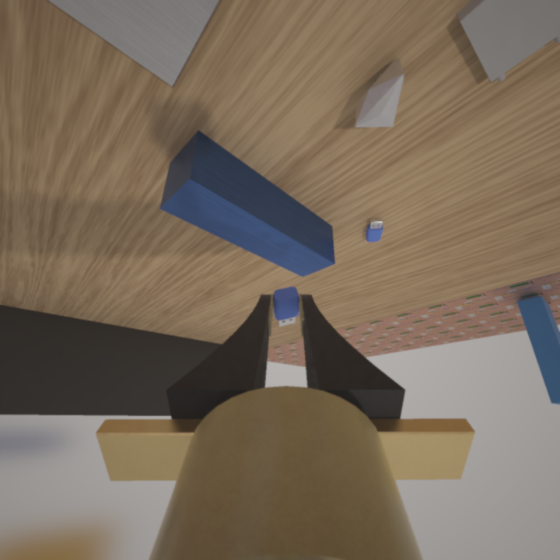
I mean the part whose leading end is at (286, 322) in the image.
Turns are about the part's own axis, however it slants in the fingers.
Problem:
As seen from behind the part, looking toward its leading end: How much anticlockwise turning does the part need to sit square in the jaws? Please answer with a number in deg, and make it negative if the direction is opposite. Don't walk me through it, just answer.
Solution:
-15
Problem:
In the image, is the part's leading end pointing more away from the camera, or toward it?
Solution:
away
